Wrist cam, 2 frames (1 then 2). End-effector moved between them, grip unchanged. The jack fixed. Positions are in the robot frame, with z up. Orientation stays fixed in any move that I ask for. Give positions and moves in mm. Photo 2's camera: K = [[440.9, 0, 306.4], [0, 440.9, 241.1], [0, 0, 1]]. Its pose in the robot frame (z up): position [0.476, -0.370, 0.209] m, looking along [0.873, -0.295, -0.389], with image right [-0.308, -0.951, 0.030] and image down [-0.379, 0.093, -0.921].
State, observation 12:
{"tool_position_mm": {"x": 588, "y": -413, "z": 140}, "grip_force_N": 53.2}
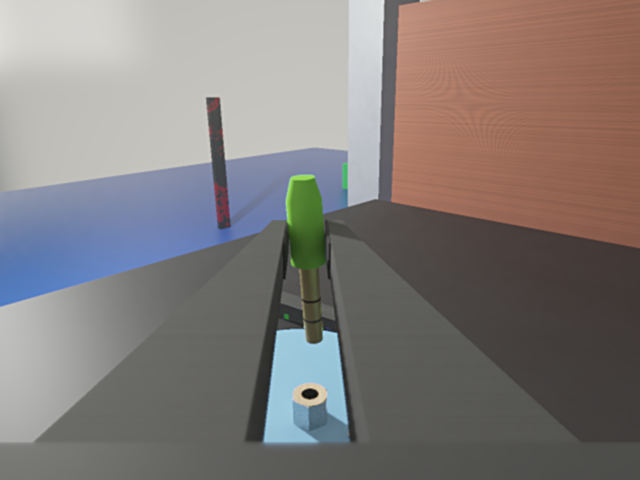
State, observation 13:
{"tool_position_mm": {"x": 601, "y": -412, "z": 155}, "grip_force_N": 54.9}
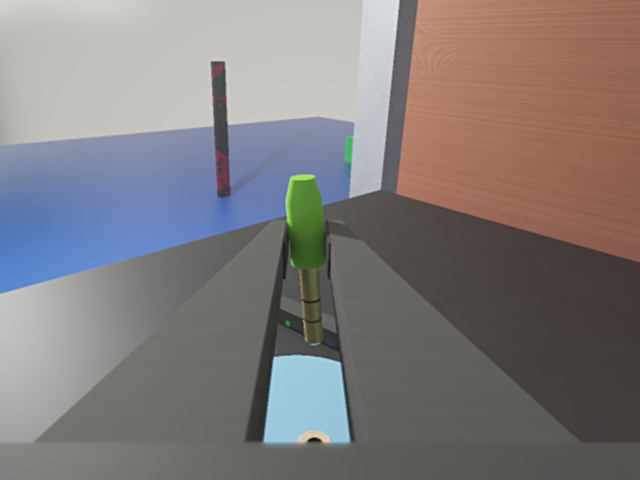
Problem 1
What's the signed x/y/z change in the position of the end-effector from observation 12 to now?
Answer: {"x": 13, "y": 1, "z": 15}
